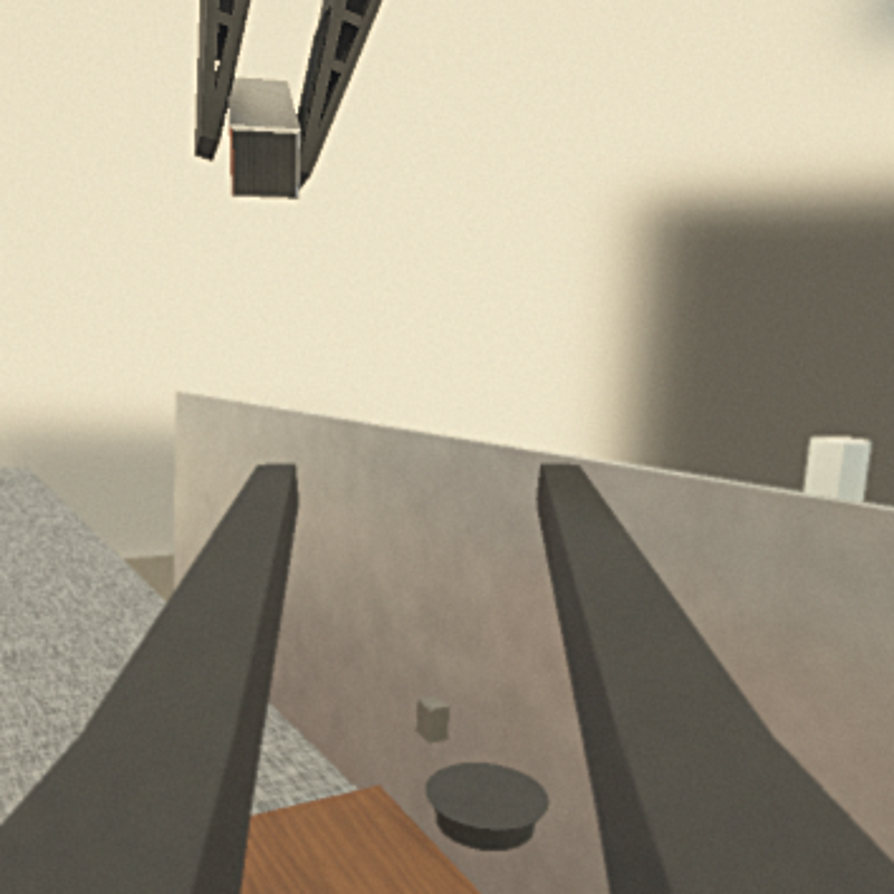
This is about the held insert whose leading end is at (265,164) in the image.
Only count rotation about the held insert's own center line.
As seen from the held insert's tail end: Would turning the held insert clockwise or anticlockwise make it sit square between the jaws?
Anticlockwise

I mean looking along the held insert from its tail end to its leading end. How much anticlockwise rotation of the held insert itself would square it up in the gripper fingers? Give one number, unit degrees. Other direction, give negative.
16.5

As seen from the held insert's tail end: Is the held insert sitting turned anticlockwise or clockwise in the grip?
Clockwise

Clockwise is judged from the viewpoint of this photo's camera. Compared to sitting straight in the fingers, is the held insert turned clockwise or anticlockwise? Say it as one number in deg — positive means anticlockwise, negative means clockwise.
16.5

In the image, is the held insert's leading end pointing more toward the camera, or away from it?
Toward
